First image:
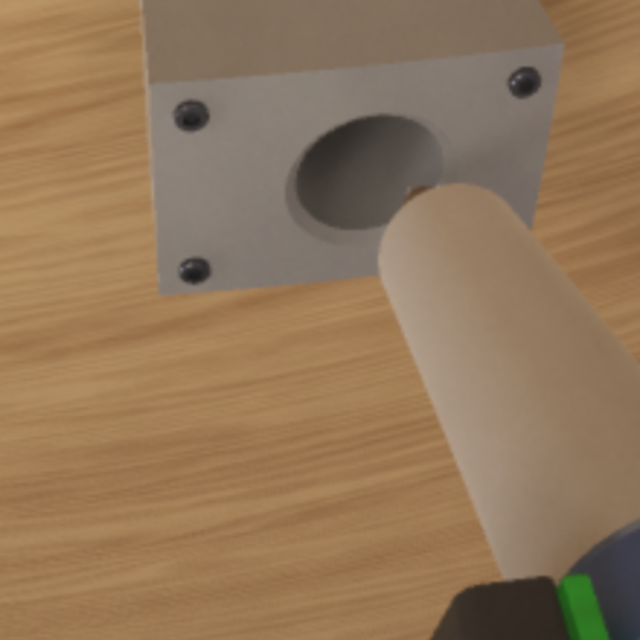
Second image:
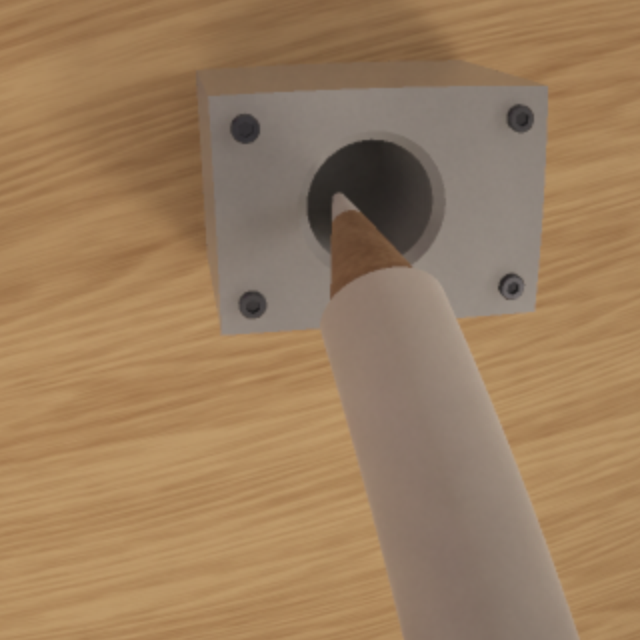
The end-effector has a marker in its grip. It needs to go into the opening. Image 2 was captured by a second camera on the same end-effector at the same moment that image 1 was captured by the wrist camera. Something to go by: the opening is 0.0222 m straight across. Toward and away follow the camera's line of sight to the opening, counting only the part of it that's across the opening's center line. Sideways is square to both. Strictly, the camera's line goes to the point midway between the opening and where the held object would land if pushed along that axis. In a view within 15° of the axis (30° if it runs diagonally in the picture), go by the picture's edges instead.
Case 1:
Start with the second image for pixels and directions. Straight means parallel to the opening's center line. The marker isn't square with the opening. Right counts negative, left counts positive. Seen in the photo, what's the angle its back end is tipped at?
-5°
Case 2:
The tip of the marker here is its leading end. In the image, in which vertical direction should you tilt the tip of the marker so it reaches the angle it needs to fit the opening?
Down
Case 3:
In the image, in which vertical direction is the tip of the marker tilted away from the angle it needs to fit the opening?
Up
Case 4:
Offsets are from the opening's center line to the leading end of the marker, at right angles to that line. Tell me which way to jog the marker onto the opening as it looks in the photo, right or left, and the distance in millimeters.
Right, 6.3 millimeters
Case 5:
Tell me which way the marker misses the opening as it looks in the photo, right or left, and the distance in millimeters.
Left, 6.3 millimeters
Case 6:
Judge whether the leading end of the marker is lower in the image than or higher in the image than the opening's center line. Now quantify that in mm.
Higher, 1.6 mm
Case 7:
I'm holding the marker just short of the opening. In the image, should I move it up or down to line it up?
down
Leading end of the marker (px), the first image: [413, 190]
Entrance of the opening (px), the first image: [372, 182]
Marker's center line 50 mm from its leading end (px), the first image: [494, 325]
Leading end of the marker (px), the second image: [338, 197]
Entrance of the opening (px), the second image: [373, 206]
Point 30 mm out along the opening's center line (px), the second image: [427, 265]
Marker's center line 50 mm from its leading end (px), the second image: [430, 449]
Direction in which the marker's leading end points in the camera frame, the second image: [-0.07, -0.71, 0.70]
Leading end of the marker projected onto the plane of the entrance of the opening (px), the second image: [337, 196]
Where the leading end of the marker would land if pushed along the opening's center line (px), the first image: [412, 188]
